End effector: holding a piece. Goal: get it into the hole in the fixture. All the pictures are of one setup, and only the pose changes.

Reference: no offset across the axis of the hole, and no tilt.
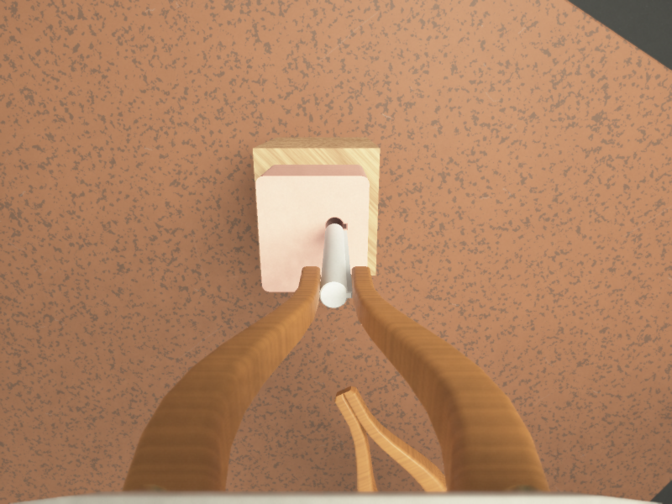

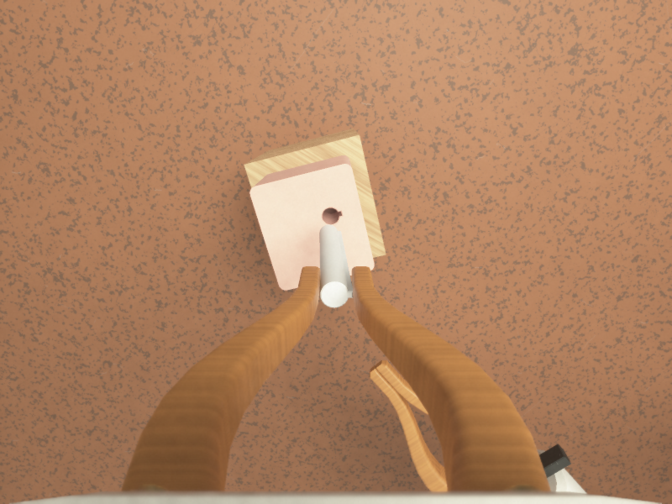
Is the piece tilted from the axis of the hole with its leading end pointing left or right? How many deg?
2° left
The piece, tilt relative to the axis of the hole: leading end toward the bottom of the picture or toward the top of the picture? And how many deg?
0°
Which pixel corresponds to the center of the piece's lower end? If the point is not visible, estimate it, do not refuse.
(328, 233)
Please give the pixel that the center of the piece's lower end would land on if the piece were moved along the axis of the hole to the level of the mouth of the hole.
(329, 220)
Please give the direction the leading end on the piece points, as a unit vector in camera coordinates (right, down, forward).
[-0.04, -0.31, 0.95]

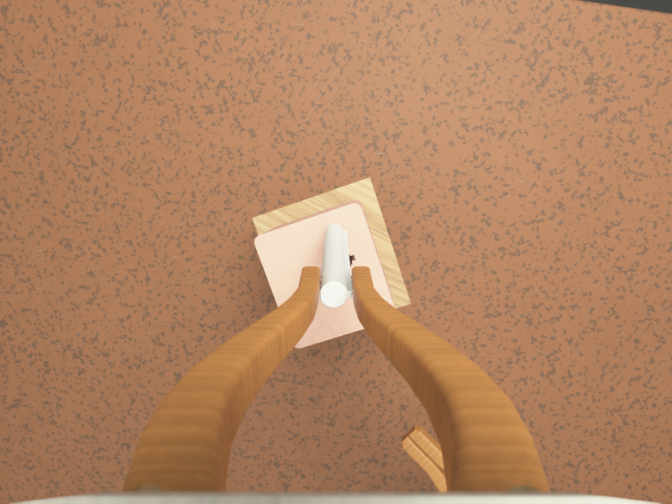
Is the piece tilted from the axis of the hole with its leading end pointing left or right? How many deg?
3° left
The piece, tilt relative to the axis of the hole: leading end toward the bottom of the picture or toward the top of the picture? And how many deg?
9° up
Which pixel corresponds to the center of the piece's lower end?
(334, 232)
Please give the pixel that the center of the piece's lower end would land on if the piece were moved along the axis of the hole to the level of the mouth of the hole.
(334, 232)
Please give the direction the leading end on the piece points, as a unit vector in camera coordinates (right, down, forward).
[0.00, -0.32, 0.95]

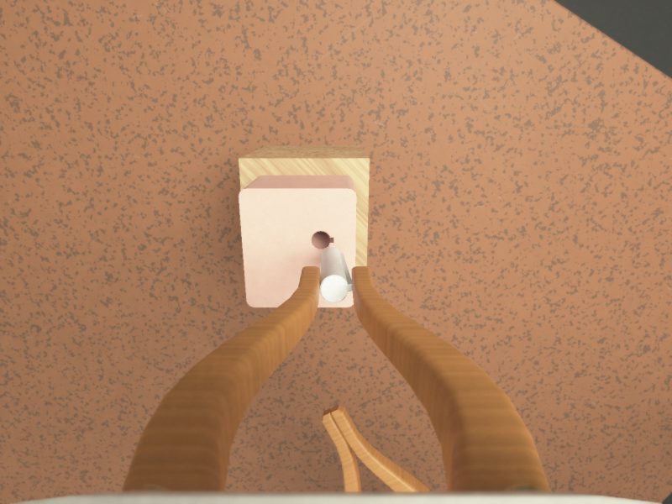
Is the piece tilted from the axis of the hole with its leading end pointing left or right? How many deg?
1° left
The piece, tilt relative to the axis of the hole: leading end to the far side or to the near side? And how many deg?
10° to the far side
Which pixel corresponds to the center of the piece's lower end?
(330, 255)
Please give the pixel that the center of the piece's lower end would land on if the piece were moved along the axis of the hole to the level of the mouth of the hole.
(330, 253)
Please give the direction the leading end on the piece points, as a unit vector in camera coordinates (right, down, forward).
[-0.03, -0.14, 0.99]

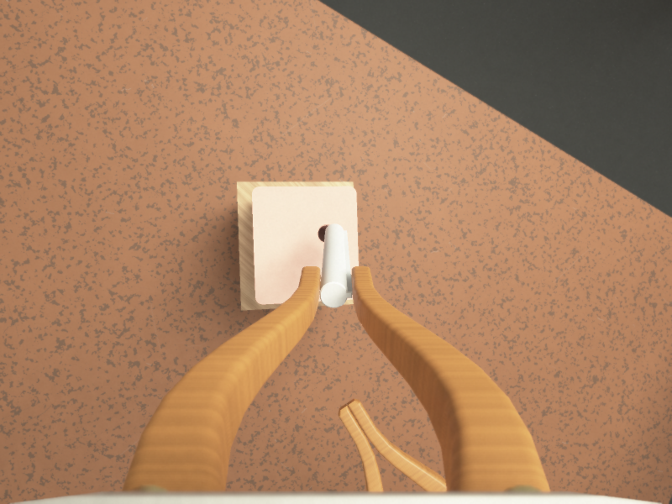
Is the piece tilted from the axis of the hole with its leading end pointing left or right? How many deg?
10° right
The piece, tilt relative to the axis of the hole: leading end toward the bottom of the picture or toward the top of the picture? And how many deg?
18° up
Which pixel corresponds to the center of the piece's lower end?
(334, 232)
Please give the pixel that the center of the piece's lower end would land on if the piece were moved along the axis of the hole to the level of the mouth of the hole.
(326, 233)
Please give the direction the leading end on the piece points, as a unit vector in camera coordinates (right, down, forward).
[0.00, -0.32, 0.95]

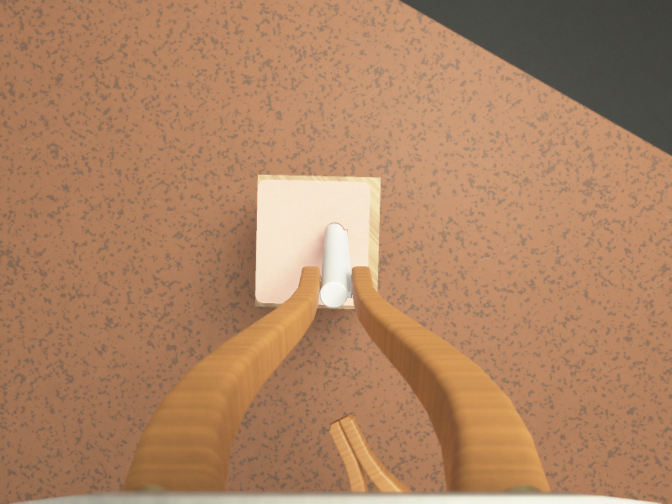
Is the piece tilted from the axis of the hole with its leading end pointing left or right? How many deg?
0°
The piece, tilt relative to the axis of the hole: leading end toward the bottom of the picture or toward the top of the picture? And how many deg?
17° up
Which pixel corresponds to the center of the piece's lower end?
(334, 232)
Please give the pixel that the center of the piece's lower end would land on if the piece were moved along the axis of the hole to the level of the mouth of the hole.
(334, 232)
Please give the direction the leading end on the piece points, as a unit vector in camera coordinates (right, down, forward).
[0.00, -0.32, 0.95]

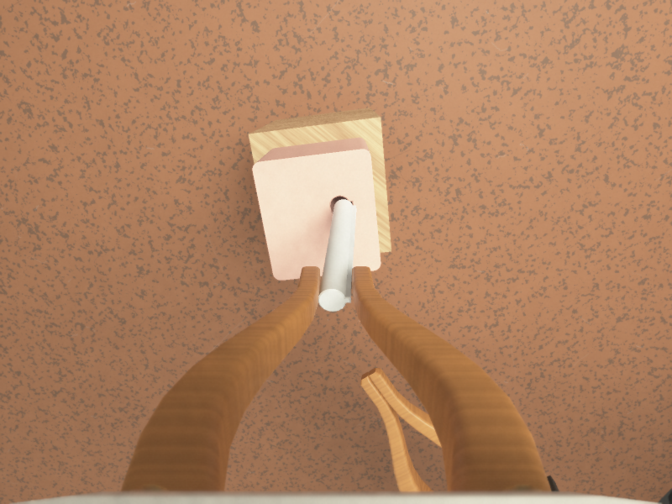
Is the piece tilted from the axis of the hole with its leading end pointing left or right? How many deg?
3° right
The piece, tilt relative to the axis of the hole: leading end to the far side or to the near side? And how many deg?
9° to the near side
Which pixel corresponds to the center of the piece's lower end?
(343, 207)
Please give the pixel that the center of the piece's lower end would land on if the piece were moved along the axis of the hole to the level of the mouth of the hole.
(343, 205)
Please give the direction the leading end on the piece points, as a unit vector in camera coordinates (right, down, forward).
[0.07, -0.51, 0.86]

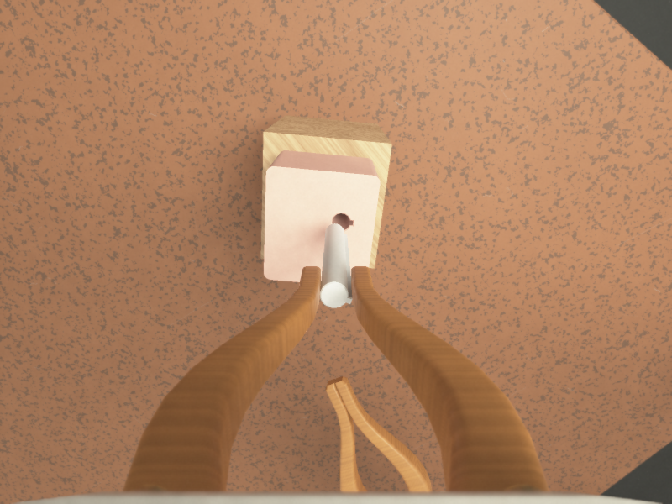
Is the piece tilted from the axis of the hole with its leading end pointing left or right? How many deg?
0°
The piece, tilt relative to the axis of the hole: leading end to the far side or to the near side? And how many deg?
4° to the far side
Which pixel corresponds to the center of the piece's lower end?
(334, 232)
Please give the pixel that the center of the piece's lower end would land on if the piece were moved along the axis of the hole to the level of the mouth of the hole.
(335, 224)
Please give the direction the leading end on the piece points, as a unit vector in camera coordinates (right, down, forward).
[0.00, -0.32, 0.95]
